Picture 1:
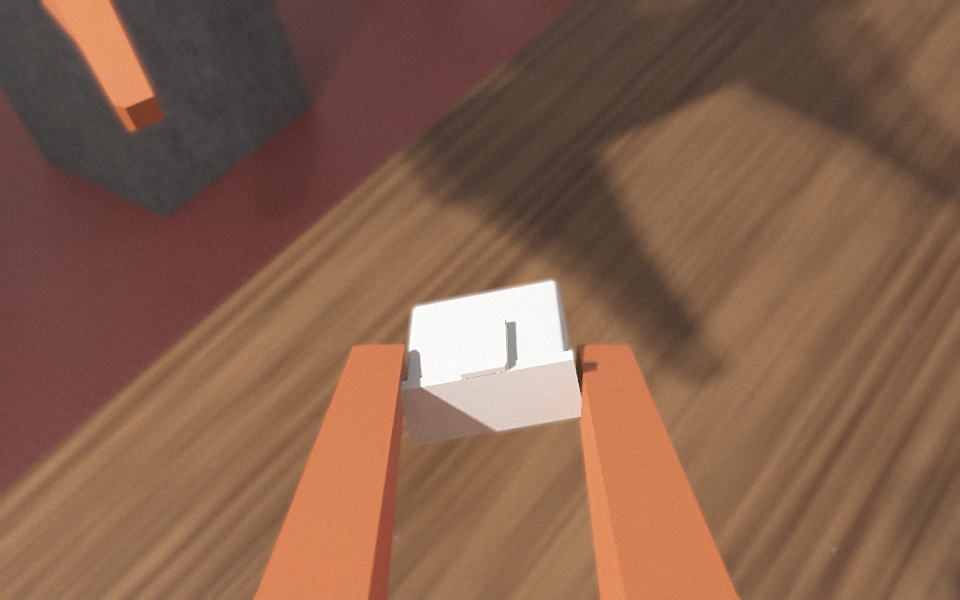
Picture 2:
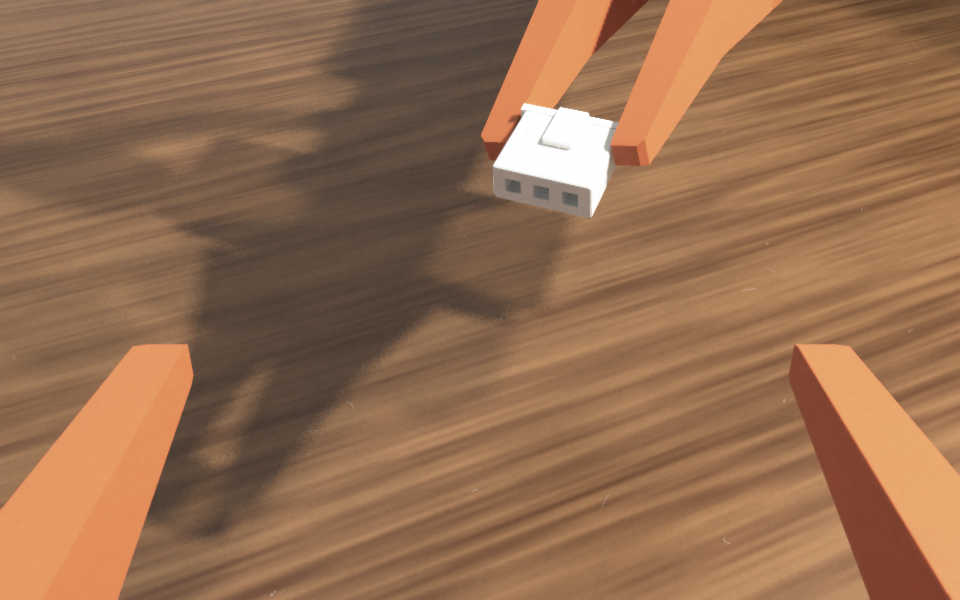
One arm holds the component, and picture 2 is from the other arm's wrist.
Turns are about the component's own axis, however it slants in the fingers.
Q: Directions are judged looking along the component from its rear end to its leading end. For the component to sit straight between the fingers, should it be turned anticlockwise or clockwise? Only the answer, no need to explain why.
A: clockwise
